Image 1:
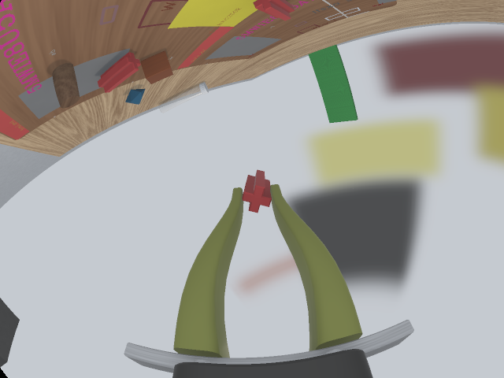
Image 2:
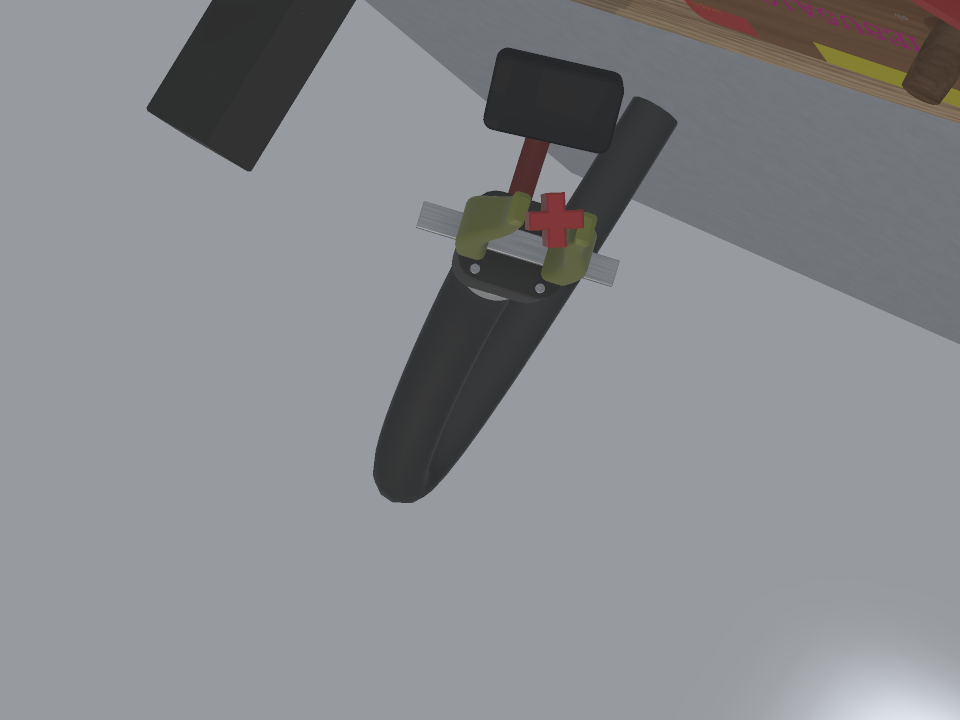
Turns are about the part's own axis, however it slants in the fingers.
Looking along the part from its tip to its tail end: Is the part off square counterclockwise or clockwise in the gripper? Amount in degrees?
19.2° counterclockwise

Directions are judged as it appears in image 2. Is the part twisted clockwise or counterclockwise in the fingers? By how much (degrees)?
19.2° counterclockwise
